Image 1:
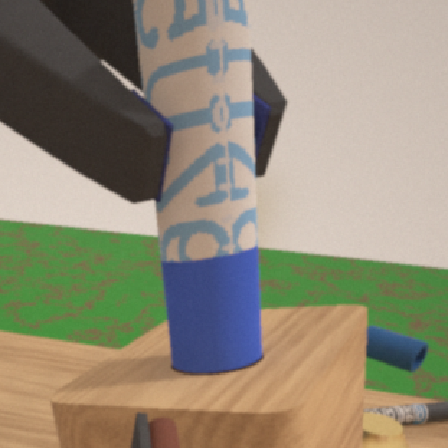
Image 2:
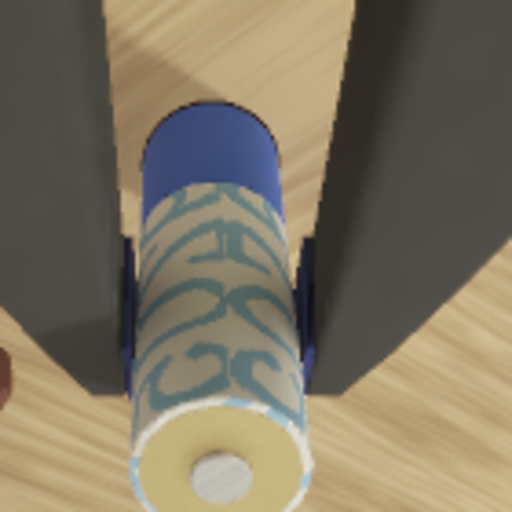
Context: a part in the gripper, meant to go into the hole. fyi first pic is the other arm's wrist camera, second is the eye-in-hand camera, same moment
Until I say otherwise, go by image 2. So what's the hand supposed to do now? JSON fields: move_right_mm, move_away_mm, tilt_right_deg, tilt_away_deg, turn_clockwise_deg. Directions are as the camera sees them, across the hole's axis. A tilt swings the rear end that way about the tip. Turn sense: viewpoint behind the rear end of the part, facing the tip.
{"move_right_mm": 0.0, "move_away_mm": 0.0, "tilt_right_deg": 0, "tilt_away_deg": 0, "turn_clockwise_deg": 0}
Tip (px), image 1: (216, 359)
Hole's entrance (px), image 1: (216, 360)
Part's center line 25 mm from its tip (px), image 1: (207, 233)
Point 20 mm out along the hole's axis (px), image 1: (209, 261)
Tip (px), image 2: (210, 167)
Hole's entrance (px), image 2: (210, 166)
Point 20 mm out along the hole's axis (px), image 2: (213, 241)
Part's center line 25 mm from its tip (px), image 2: (213, 263)
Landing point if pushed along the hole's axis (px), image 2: (210, 166)
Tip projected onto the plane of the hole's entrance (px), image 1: (216, 360)
